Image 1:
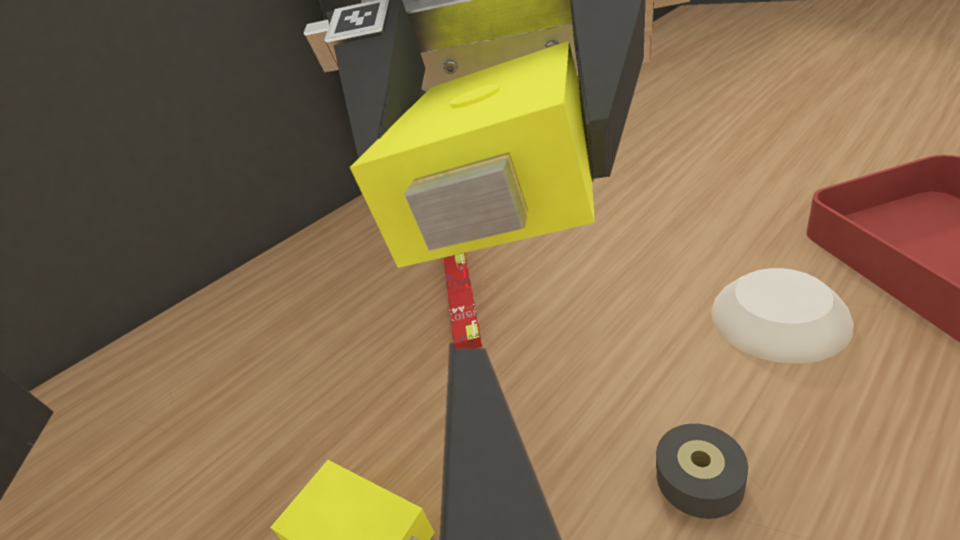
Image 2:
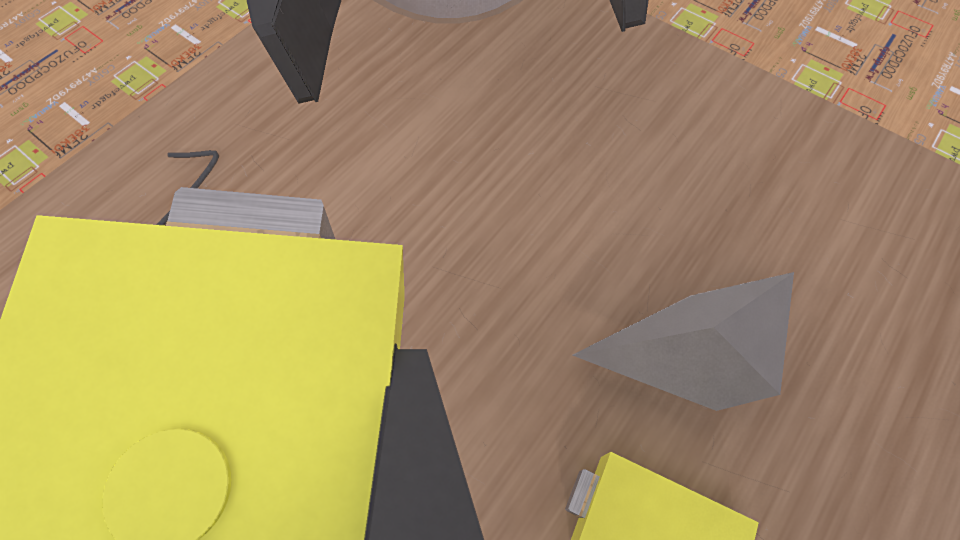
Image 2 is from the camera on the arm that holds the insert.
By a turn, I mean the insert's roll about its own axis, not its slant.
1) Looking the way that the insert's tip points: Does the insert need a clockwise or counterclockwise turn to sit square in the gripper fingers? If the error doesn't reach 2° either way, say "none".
Counterclockwise
